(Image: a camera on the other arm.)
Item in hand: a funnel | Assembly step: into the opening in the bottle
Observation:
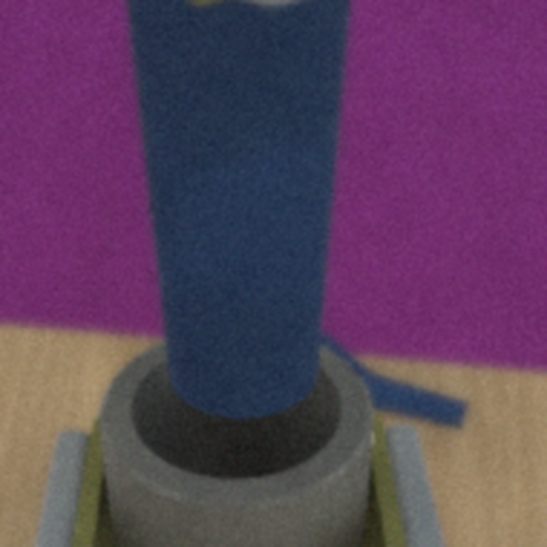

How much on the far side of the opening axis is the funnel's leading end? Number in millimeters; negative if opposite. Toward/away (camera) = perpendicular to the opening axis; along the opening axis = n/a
-0.8
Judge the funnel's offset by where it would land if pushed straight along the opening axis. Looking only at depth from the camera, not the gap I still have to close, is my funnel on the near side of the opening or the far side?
It's on the near side.
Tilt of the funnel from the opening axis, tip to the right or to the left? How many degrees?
0°
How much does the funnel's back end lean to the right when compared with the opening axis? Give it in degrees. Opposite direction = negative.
0
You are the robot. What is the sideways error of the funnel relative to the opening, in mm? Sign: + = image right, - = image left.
+0.6 mm
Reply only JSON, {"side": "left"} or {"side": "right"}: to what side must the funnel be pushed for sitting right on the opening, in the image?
{"side": "left"}
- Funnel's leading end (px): x=243, y=368
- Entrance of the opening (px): x=236, y=403
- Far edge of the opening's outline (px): x=235, y=340
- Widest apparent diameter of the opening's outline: 210 px
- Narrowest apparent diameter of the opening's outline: 138 px
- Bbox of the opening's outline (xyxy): [131, 340, 341, 478]
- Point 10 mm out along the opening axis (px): x=234, y=303
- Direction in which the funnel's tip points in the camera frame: [0.02, 0.82, 0.57]
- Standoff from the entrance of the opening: 4.3 mm
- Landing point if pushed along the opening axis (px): x=243, y=410
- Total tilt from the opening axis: 0°
